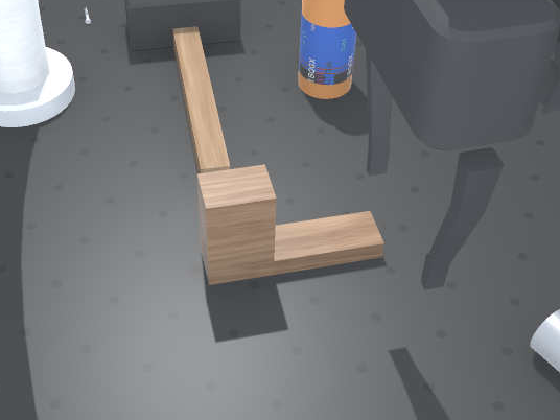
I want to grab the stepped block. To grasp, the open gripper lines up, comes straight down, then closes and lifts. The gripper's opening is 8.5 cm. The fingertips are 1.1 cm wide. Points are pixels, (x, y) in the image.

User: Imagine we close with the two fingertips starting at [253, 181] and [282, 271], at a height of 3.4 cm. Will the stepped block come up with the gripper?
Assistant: Yes
